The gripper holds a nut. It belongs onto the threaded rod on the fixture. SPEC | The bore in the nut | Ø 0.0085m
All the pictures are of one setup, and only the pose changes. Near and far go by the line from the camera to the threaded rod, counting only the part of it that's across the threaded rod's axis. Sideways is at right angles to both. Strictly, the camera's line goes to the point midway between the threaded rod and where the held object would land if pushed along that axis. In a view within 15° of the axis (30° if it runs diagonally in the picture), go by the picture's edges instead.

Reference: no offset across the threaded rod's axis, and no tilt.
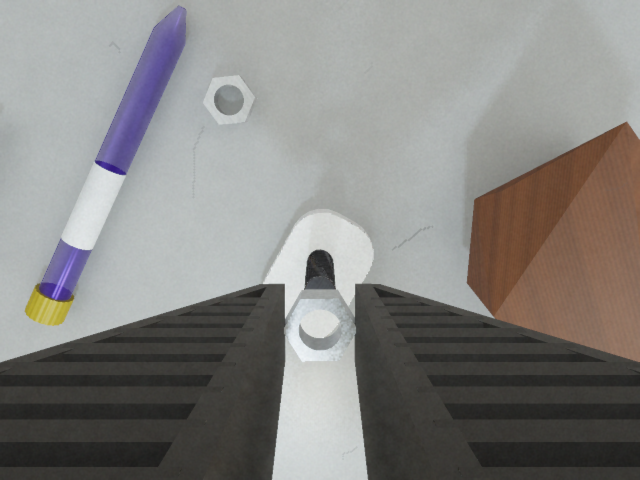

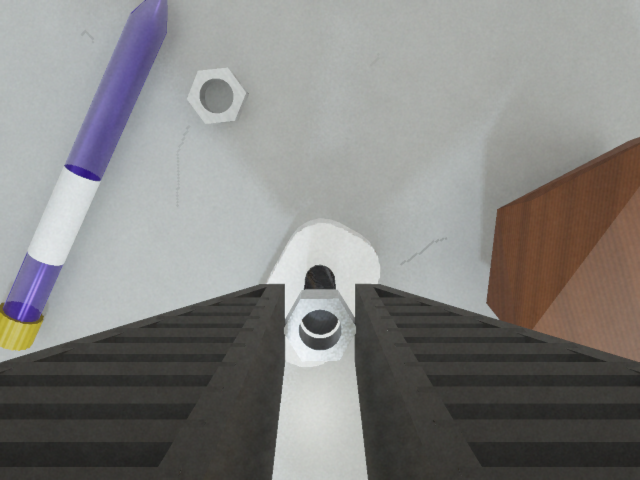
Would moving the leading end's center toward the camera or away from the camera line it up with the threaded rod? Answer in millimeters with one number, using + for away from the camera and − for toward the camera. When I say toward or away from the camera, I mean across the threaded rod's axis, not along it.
-0.2
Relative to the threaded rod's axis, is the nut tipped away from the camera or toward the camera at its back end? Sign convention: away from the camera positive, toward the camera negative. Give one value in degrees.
0
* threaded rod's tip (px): (320, 317)

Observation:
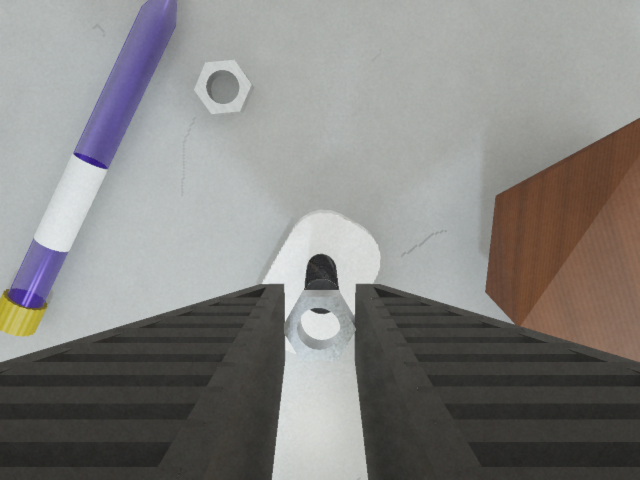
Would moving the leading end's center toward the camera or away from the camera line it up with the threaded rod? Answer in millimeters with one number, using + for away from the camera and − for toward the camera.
-4.2
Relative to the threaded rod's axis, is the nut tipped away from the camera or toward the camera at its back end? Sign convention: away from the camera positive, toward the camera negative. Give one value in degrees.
-2
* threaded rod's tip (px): (321, 296)

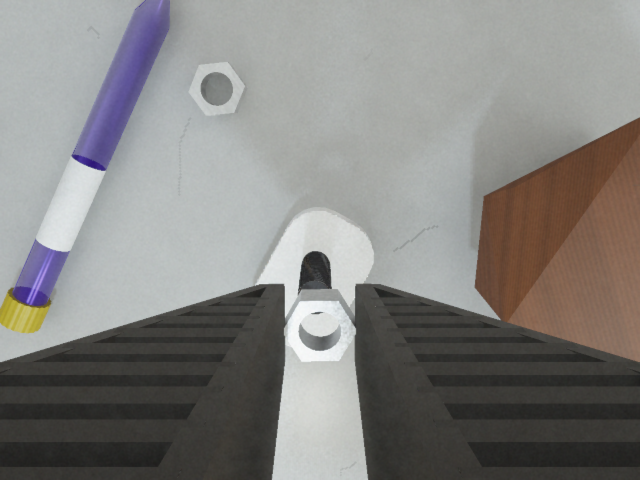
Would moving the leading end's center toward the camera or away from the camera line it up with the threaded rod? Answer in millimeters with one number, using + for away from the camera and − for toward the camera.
-2.0
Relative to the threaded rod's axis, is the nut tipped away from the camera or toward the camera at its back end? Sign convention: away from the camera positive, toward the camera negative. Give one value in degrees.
+4
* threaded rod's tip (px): (314, 298)

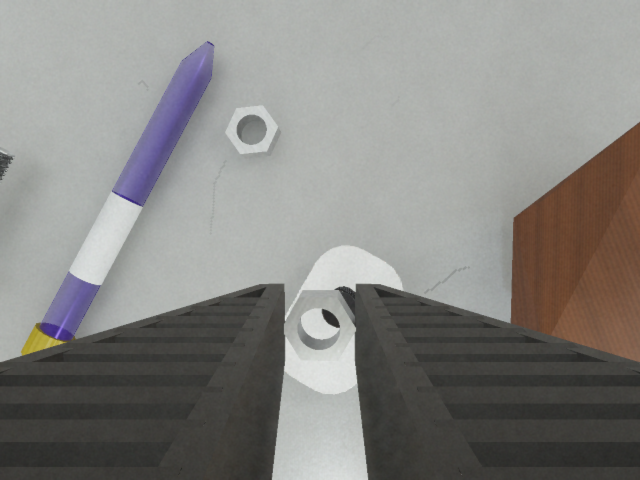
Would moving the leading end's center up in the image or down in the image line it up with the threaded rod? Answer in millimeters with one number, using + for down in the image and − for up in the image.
-1.9
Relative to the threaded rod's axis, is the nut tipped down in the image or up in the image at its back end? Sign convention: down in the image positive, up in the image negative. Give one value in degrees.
+11
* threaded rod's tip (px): (339, 309)

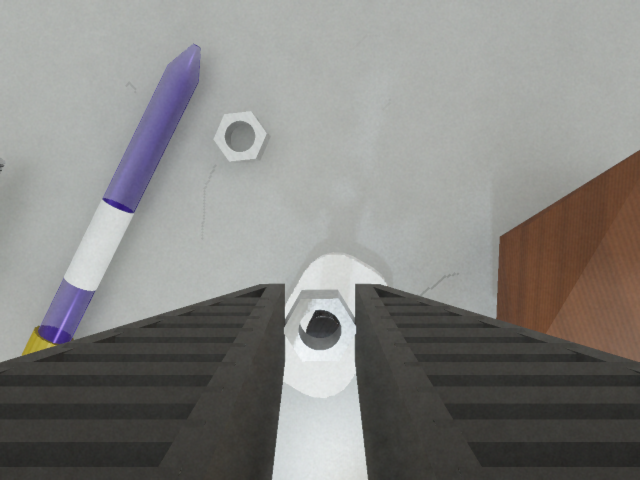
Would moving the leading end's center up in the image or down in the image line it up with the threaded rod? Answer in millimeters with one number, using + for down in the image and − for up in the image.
+4.2
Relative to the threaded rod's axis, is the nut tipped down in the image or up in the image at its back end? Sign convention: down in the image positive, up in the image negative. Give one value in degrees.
+8
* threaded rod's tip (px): (323, 333)

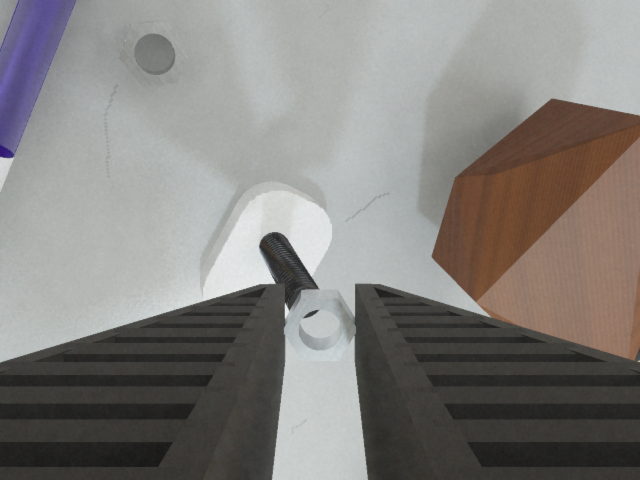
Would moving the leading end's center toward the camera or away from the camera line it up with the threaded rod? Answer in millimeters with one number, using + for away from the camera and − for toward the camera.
-3.6
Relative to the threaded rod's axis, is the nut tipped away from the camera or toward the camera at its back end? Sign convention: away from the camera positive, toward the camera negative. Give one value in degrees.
-18
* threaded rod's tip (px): (305, 302)

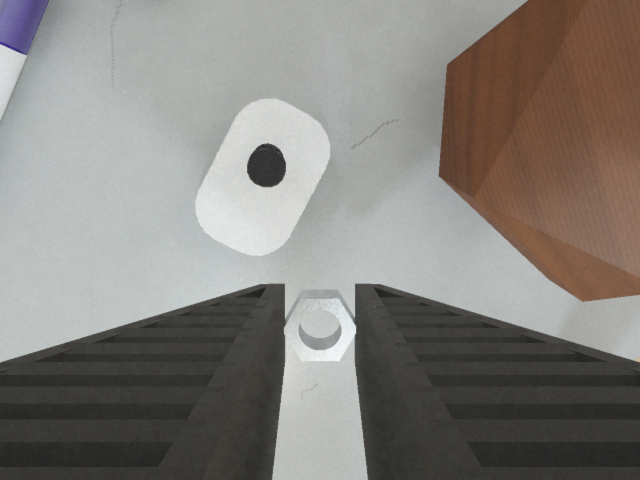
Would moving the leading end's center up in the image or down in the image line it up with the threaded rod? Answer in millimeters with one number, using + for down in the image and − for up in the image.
-31.2
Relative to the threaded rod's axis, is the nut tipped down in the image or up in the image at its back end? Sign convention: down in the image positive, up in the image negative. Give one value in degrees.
0
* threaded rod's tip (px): (266, 168)
